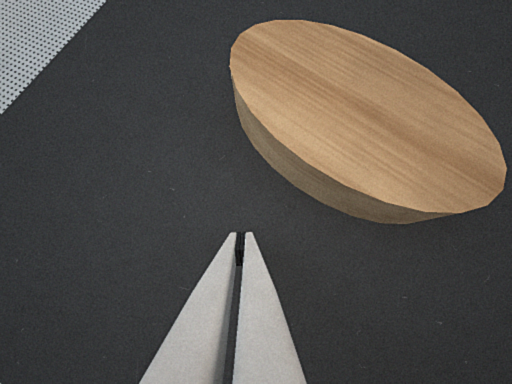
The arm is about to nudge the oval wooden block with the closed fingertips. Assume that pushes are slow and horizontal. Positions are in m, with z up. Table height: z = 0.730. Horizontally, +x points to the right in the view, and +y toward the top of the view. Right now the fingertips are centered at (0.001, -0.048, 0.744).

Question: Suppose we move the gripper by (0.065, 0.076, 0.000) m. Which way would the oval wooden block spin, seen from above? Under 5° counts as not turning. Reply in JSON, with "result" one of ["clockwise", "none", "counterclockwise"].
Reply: {"result": "none"}

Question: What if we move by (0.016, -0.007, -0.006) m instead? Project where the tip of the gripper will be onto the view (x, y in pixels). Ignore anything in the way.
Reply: (270, 252)

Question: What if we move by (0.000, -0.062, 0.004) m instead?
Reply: (238, 383)
